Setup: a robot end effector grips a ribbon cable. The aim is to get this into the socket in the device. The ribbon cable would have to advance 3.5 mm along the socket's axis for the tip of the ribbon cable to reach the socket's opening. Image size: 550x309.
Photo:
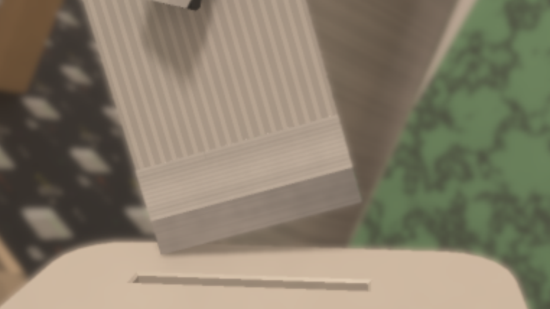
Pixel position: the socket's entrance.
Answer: (250, 281)
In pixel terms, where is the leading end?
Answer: (260, 227)
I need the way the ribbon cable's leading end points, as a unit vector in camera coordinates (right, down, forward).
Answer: [0.27, 0.96, 0.10]
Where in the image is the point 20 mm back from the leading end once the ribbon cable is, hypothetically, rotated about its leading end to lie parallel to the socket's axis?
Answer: (256, 49)
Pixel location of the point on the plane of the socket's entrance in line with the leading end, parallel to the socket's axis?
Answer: (261, 256)
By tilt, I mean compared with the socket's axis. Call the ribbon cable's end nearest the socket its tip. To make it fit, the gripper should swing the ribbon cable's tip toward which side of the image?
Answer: Left
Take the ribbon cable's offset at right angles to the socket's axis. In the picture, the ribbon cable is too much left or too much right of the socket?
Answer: Too much right
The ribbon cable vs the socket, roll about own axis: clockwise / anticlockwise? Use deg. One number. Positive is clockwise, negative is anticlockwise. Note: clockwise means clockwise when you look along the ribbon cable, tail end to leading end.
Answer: -0.9
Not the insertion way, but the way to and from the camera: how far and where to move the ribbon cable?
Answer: 7 mm closer to the camera
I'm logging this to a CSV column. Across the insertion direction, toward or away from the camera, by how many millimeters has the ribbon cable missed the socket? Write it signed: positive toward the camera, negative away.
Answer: -7
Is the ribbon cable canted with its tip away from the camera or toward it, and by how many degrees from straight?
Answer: Tip toward the camera, 10.5°
